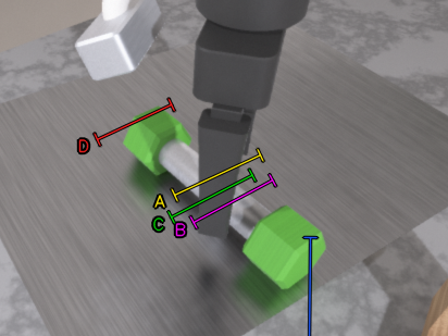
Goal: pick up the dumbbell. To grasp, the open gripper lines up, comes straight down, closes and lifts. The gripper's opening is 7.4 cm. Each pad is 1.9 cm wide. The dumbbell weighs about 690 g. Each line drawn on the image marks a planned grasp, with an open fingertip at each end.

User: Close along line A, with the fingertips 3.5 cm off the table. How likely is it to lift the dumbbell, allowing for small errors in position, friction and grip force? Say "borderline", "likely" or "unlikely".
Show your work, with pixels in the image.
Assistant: Open fingertips: [174, 195] and [260, 155]
Way in: clear.
Between the pads: nothing. They close 0.3 cm short of it.
Answer: unlikely
